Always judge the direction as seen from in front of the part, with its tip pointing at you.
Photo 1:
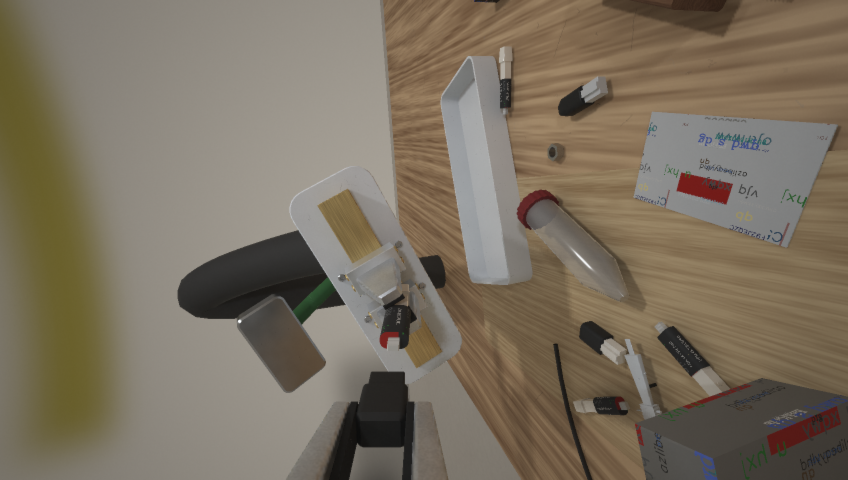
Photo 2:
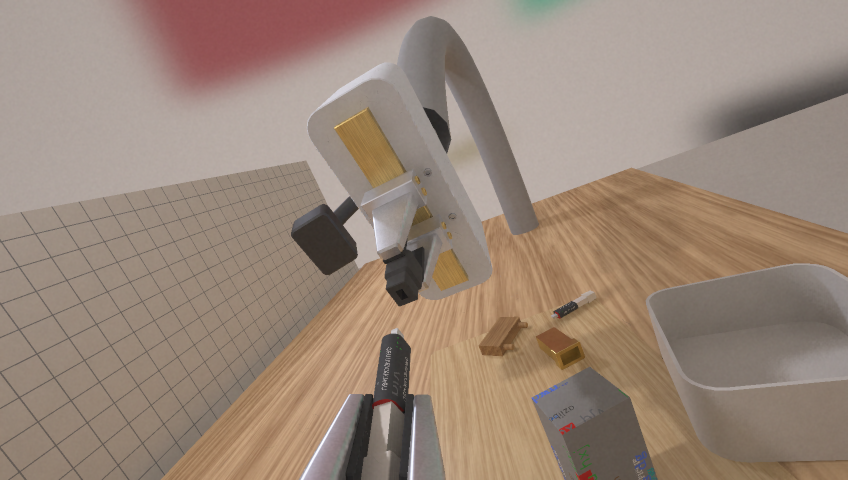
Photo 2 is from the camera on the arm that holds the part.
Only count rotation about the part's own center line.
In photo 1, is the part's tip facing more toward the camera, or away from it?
Toward

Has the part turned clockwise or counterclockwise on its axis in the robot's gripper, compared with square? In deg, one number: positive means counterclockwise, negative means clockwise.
-28
